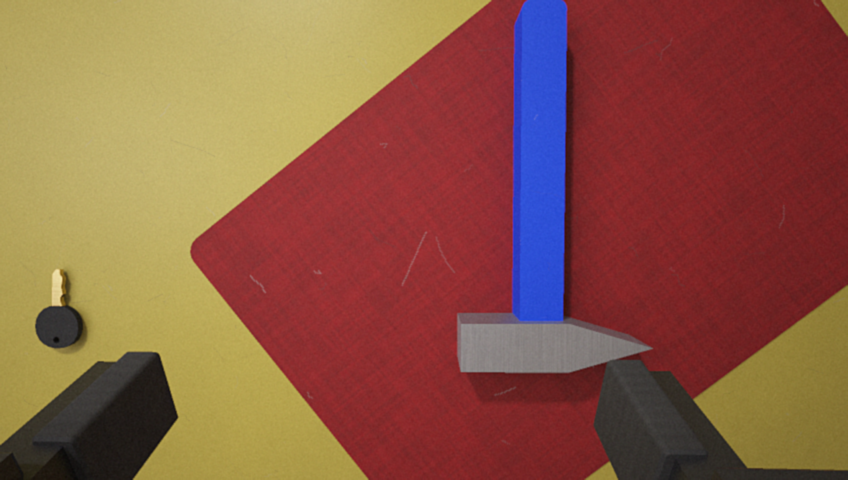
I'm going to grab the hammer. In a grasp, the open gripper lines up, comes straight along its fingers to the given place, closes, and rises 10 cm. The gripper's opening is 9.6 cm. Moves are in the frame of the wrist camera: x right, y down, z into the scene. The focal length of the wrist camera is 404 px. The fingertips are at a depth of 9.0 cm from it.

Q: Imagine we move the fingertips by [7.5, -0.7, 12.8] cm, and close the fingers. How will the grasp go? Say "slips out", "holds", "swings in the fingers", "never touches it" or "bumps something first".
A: holds

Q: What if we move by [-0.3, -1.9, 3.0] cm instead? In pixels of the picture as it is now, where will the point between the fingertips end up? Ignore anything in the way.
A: [384, 288]

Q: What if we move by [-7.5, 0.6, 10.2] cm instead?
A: [247, 323]

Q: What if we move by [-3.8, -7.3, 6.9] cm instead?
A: [303, 140]

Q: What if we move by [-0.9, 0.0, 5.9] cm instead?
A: [374, 331]

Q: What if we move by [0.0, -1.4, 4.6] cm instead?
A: [396, 297]

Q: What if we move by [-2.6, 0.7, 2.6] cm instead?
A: [301, 382]
